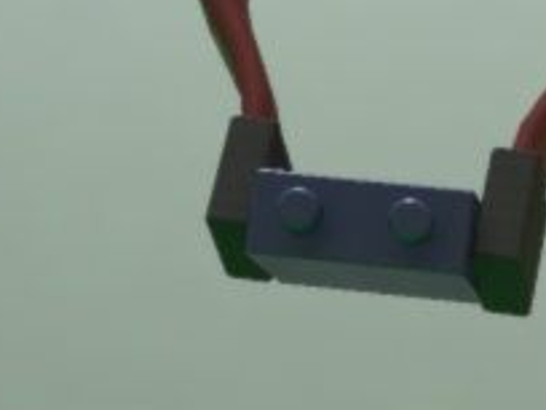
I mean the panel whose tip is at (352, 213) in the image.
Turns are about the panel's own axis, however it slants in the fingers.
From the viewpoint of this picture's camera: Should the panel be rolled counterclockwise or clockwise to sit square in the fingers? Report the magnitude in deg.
Clockwise, 2°
